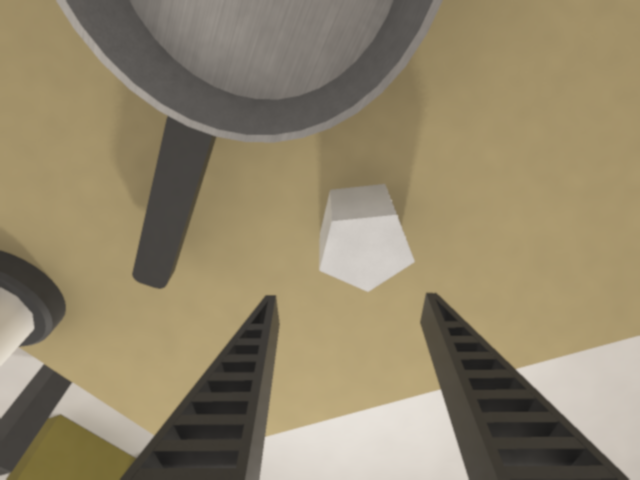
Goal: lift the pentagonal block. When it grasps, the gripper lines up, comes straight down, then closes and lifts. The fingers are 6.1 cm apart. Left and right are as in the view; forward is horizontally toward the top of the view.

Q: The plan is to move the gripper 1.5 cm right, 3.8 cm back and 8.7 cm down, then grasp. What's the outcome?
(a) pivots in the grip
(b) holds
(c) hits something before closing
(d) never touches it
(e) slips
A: e

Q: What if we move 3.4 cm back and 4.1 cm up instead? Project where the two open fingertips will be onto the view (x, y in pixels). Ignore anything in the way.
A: (272, 452) and (434, 451)

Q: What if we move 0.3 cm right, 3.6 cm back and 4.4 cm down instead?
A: (295, 300) and (398, 298)

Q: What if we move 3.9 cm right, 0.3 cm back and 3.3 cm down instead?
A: (362, 267) and (482, 265)

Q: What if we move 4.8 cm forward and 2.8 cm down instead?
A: (277, 176) and (426, 174)

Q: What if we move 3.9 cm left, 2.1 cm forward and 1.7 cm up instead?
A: (157, 301) and (332, 299)
